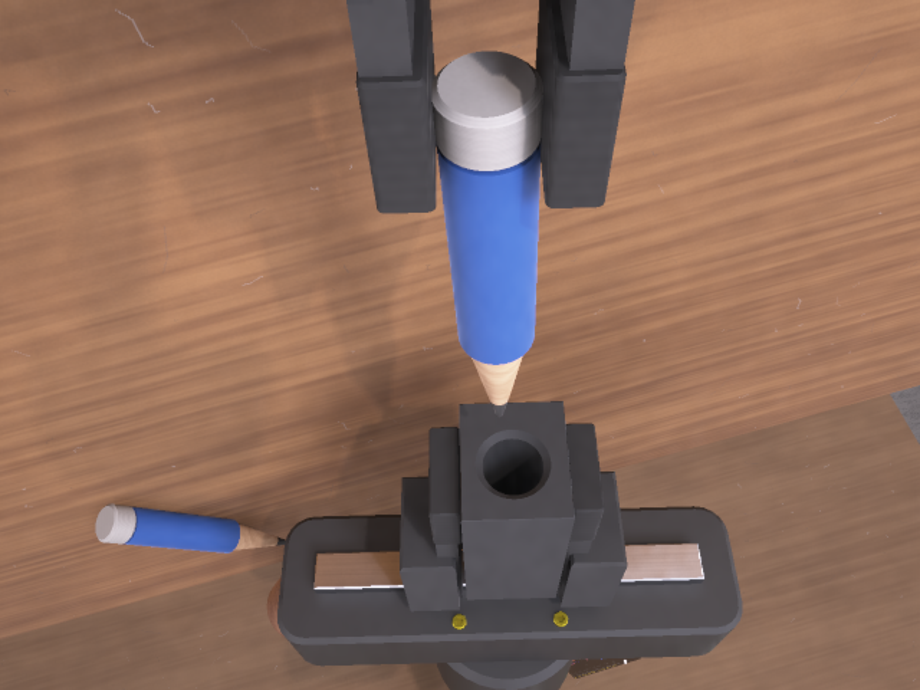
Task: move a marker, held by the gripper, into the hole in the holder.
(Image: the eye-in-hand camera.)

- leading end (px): (499, 414)
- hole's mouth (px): (513, 463)
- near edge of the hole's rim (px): (512, 492)
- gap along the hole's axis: 23.9 mm
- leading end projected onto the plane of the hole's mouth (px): (498, 458)
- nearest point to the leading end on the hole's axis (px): (515, 419)
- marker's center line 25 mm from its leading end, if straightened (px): (501, 356)
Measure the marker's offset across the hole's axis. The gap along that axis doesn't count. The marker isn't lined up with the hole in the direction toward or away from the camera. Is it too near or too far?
Too far
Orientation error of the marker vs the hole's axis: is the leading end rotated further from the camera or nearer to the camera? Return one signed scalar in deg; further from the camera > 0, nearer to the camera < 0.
1.3
